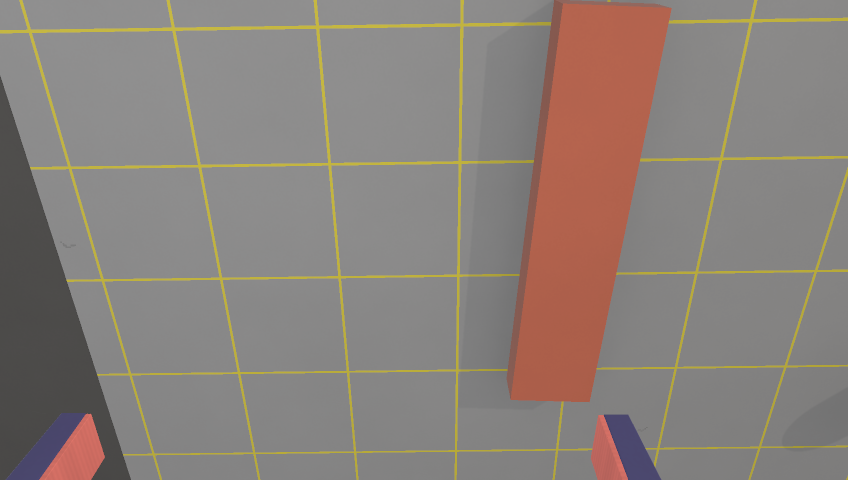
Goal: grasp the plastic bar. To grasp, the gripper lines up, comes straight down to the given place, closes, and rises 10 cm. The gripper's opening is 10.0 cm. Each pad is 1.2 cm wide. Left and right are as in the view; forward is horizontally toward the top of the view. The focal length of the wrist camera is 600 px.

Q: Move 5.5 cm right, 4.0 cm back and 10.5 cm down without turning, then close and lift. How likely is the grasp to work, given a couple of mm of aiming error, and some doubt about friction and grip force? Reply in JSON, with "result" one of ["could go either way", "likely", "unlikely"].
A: {"result": "could go either way"}

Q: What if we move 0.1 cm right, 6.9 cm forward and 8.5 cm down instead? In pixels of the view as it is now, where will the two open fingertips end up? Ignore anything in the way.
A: [190, 20] and [551, 22]
